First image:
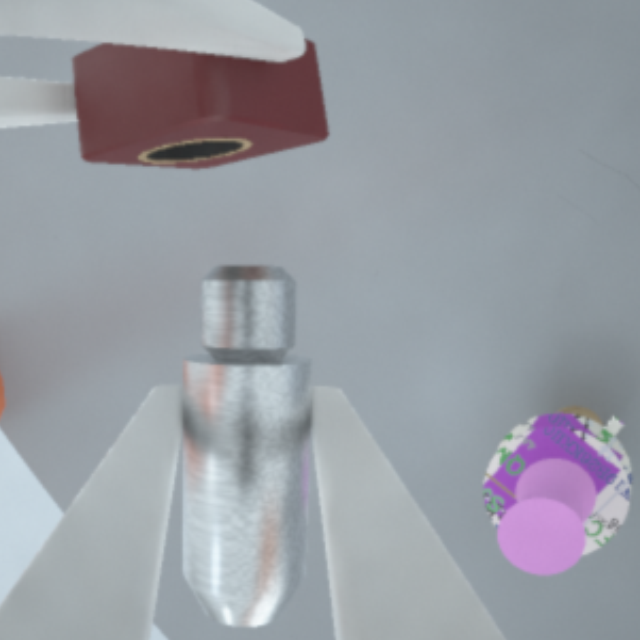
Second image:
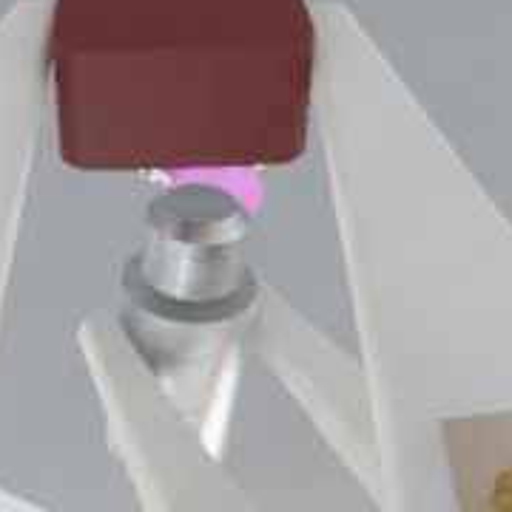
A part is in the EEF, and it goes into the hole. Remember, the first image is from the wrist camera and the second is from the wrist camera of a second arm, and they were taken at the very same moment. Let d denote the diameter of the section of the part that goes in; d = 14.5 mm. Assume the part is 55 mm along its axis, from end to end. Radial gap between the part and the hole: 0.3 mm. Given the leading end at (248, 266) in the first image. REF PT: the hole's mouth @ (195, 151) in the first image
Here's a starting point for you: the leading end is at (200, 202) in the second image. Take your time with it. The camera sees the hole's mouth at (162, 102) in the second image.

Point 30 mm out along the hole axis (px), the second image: (163, 276)
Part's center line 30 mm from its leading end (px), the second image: (178, 360)
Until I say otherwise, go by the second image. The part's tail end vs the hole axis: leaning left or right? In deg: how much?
Left, 6 deg
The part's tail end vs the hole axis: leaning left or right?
Left
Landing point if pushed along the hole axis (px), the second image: (202, 88)
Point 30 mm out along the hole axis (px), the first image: (219, 345)
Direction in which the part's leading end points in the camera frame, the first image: [0.01, -1.00, 0.03]
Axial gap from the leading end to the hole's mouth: 19 mm
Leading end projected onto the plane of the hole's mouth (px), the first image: (233, 145)
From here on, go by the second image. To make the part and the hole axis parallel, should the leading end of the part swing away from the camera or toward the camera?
Toward
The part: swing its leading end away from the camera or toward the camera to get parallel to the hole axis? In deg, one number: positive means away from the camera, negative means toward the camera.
-6
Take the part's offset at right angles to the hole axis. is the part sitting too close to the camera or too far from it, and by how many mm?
too far from the camera, 3 mm
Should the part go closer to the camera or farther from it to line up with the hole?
Closer
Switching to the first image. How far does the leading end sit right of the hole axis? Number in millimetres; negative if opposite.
6
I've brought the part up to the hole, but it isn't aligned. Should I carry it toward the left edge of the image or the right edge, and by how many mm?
The left edge, 6 mm
